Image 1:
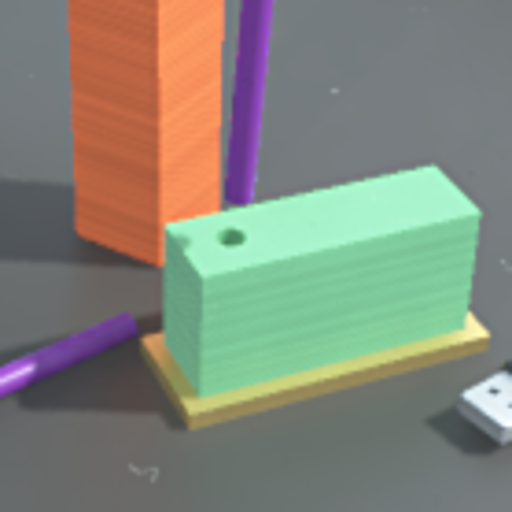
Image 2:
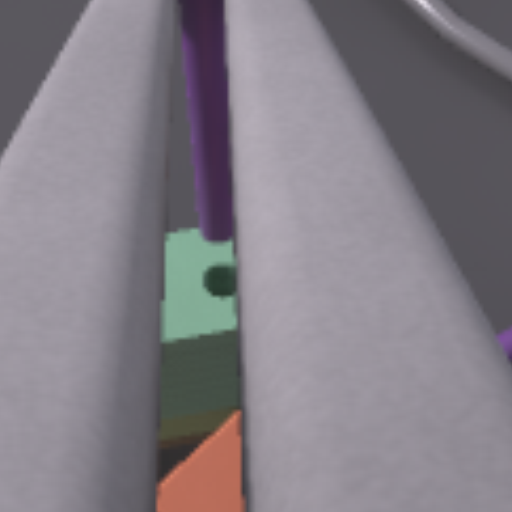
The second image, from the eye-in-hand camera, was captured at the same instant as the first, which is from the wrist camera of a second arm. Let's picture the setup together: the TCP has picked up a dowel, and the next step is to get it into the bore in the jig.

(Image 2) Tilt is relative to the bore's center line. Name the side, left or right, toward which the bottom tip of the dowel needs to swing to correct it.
left
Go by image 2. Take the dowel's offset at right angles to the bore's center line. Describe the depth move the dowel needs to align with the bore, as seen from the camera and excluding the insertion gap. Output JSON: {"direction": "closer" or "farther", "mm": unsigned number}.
{"direction": "closer", "mm": 2.6}
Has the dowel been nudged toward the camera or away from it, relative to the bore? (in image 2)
Away from it
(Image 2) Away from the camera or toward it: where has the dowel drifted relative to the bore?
Away from it
